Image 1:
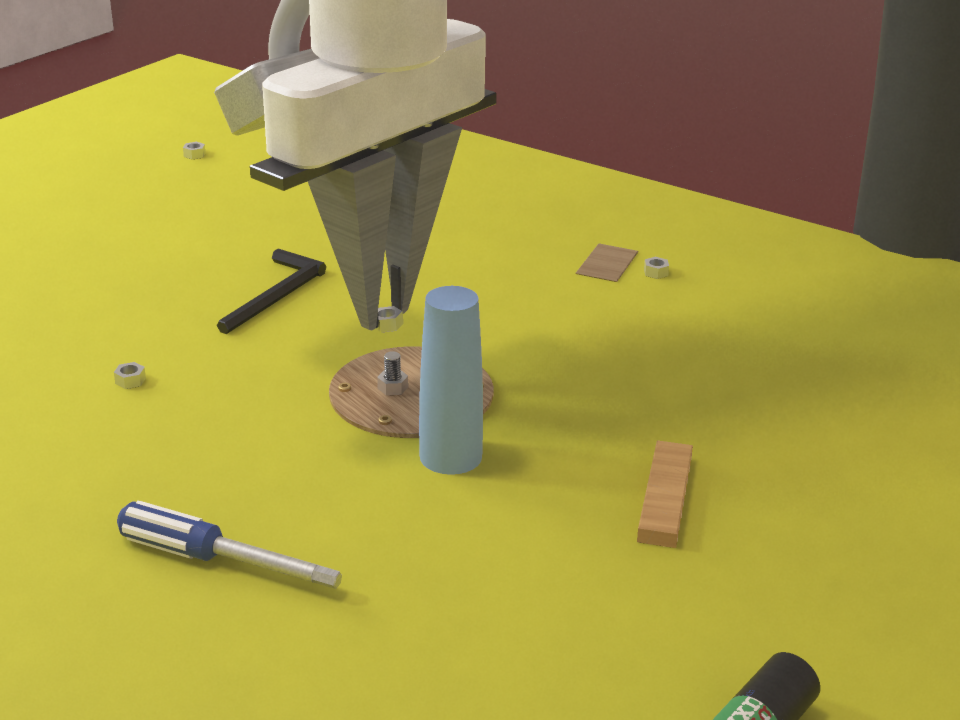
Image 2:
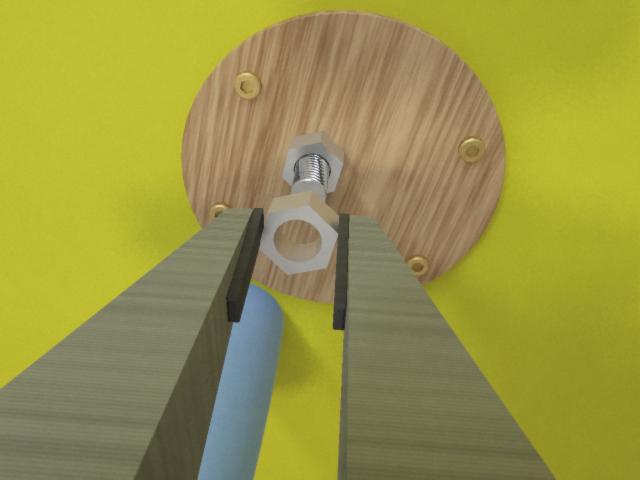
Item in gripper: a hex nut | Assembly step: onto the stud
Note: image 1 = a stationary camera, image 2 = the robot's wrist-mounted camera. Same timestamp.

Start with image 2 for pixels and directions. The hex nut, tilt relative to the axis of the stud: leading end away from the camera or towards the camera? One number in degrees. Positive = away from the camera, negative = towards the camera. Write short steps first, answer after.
Leading end at (302,224)
10 mm back along its center line: (295,250)
If it were straight, that would be at (297,254)
The difference has a component of 4.1 px towards the camera
At about 4.71 px/mm, that's 4.1 / 4.71 = 0.9 mm
Its rear end leans asin(0.9 / 10) = 5° that way, so its leading end points away from the camera
Final answer: +5
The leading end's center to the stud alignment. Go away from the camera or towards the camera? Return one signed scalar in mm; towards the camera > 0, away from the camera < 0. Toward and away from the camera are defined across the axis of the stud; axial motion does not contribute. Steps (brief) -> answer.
Image 2: leading end at (302,224), stud at (308,195)
Image 1: leading end at (388,325), stud at (392,355)
Let g be the gap along the axis, d the offset away from image 2's camera, and s the offset to the right in image 2
s ≈ -0.3 mm
In image 2 it looks 5.5 mm out along the axis: 0.49 g + 0.87 d = 5.5
In image 1 it looks 13.8 mm out along the axis: 0.86 g - 0.39 d + 0.33 s = 13.8
Solving: g = 15.2 mm, d = -2.2 mm
Final answer: -2.2
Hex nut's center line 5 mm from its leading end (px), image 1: (387,316)
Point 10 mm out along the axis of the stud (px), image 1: (392,337)
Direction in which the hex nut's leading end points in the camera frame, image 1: [0.07, 0.87, 0.48]
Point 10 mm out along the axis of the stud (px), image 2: (304,220)
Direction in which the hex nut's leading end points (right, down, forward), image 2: [0.09, -0.47, 0.88]
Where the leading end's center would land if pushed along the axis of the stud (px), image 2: (308,185)
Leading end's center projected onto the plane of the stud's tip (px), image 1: (388,353)
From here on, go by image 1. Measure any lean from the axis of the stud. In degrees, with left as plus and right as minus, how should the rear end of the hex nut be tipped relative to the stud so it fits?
-5°
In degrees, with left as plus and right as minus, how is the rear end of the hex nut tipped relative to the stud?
+5°
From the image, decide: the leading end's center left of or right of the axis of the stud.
Left
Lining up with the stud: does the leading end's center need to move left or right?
Right
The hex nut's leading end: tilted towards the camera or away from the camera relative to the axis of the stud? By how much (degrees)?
Towards, 2 deg
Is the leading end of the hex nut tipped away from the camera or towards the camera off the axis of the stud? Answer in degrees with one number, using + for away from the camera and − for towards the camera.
-2
